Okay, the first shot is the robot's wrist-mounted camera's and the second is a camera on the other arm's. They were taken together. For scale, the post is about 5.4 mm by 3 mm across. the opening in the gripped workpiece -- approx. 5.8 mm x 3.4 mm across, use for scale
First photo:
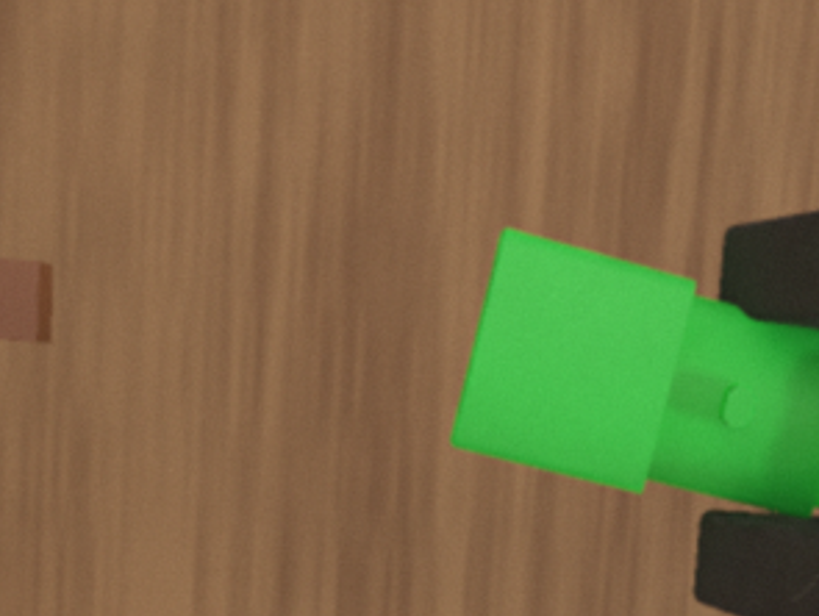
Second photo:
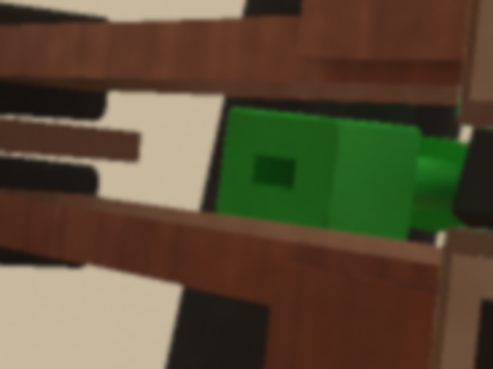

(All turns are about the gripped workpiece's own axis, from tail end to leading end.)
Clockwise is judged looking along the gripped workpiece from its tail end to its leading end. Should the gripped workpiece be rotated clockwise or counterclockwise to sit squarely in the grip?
Clockwise

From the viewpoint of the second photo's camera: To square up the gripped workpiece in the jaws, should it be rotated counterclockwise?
Yes
